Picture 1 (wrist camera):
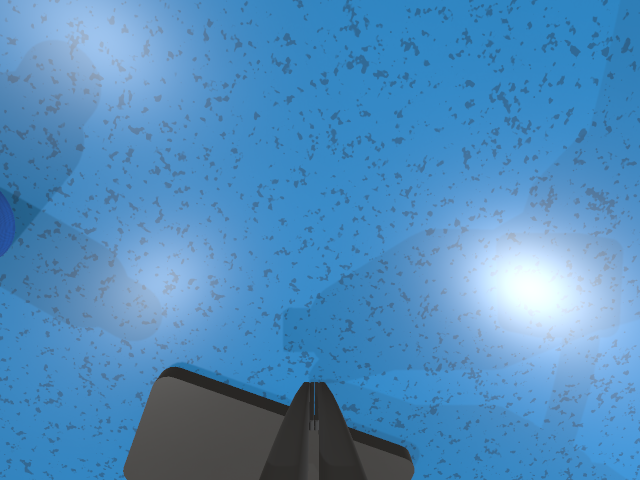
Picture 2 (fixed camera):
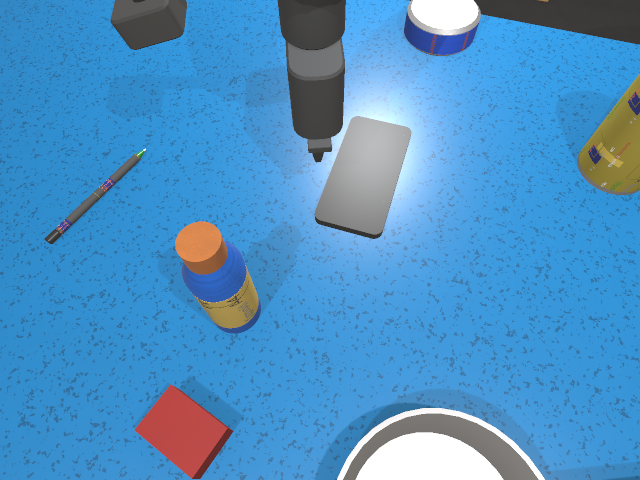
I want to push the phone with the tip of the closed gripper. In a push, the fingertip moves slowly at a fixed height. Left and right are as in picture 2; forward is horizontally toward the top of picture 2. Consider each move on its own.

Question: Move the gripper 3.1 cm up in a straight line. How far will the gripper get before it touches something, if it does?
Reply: All the way

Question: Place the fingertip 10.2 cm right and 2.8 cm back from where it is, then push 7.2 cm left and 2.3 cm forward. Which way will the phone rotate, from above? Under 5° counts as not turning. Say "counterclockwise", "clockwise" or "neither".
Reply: counterclockwise

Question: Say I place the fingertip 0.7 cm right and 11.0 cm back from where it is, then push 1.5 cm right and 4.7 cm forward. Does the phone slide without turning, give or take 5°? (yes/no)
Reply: yes

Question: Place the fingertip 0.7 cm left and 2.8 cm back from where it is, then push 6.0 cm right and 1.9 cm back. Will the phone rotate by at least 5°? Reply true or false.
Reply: true

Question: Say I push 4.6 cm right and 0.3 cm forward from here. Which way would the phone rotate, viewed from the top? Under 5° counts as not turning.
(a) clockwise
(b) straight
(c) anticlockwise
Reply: a

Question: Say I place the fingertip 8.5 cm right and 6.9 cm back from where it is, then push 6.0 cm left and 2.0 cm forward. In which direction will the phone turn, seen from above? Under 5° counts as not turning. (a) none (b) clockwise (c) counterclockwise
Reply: b

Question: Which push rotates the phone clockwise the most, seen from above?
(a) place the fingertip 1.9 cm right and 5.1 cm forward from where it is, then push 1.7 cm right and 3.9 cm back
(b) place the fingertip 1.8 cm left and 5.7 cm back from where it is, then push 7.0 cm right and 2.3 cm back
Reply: (a)

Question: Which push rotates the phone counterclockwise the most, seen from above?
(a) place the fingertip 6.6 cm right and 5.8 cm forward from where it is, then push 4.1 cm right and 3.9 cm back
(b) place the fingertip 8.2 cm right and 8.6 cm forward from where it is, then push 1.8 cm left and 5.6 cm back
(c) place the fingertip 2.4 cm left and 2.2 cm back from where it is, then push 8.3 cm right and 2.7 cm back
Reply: (c)
